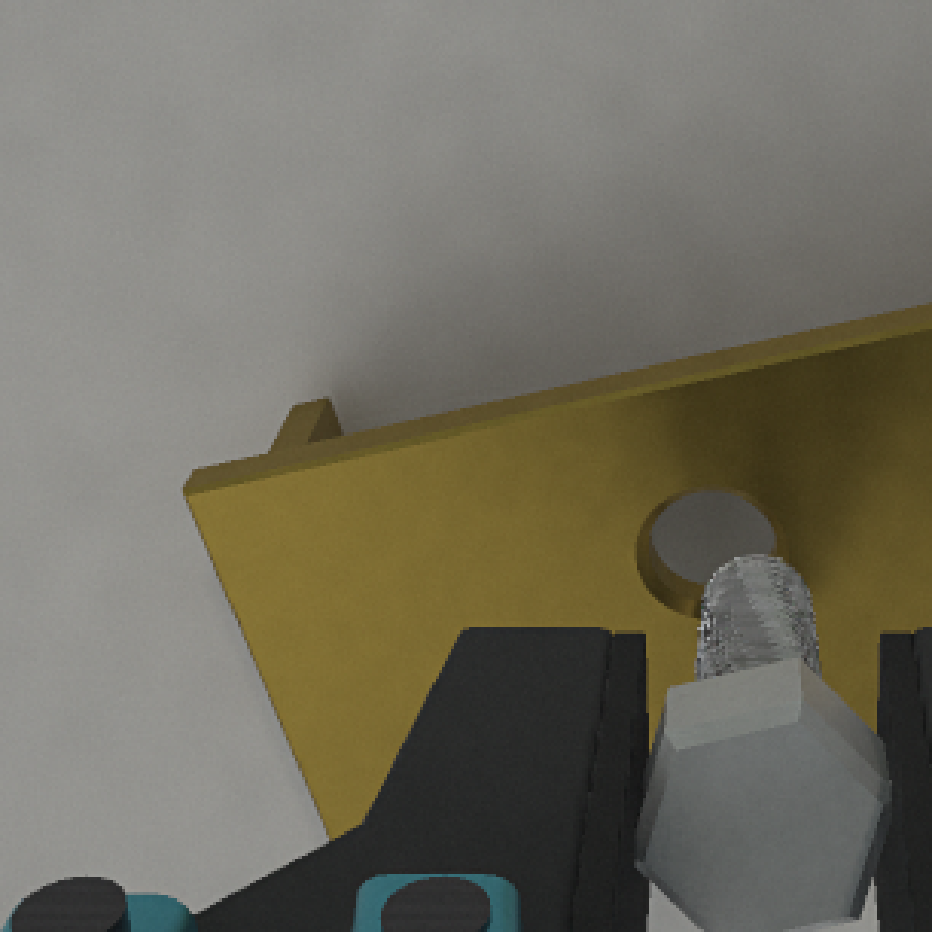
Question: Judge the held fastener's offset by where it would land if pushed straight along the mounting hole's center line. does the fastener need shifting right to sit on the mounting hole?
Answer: no
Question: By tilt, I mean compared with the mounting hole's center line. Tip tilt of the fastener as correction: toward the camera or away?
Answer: As correction, the tip should be tilted 13° toward the camera.
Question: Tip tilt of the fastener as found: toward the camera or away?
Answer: As found, the tip is tilted 13° away from the camera.
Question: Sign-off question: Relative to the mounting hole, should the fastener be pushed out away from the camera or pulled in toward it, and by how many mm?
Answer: In toward the camera, 3.5 mm
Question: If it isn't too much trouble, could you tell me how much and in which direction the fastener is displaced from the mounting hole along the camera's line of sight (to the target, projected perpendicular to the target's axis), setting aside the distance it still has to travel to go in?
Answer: 3.5 mm away from the camera
